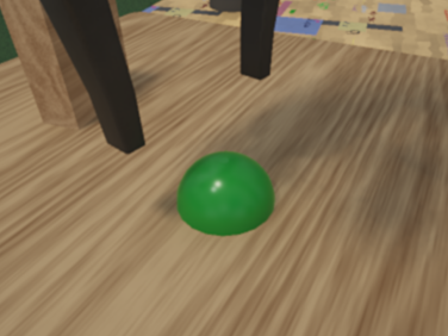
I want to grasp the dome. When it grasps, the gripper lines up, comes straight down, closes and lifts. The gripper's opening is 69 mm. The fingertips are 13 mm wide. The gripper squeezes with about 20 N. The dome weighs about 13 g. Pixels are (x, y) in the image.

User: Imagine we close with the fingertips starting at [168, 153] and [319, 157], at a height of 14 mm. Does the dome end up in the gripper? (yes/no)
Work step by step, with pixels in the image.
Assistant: Way in: clear.
The fingers overlap it by 6 mm from their tips.
They meet a corner or a slope.
That's too steep for friction to hold.
Answer: no
